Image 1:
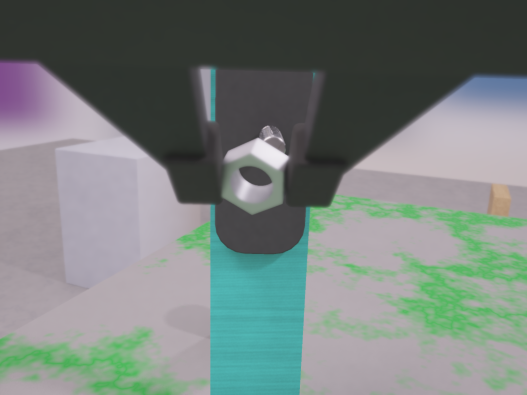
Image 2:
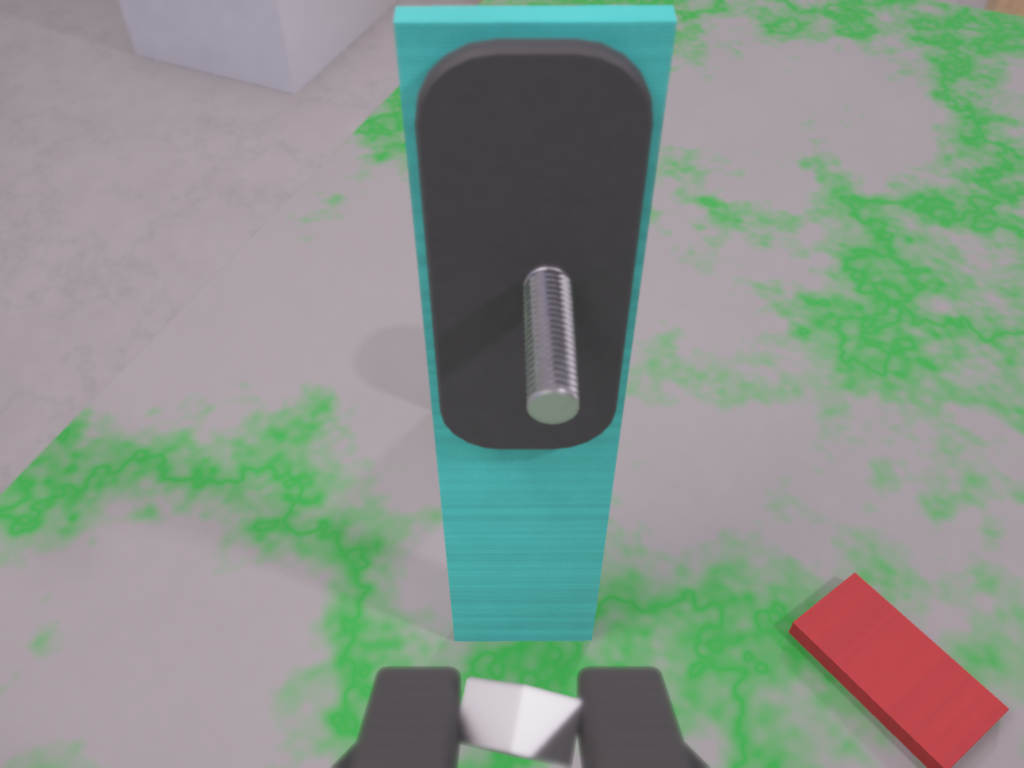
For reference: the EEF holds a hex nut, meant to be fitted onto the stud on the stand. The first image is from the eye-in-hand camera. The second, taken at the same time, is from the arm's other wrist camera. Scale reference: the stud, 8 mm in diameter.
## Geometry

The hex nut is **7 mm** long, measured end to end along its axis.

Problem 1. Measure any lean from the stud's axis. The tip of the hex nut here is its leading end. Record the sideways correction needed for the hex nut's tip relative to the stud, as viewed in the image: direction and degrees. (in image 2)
Left, 12°
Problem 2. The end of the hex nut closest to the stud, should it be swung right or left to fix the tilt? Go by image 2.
It should be swung left.
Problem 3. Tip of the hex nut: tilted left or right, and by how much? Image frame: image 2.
Right by 12°
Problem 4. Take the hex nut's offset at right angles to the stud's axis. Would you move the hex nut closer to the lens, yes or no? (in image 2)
No
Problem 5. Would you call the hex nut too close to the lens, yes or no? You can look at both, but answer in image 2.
Yes
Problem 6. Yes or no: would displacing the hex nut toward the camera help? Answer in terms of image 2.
No
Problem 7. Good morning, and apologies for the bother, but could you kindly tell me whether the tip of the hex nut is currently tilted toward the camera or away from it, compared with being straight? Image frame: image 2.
Toward
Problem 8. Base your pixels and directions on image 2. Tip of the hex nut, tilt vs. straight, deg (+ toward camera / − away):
18°
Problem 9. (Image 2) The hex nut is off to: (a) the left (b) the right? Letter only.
a
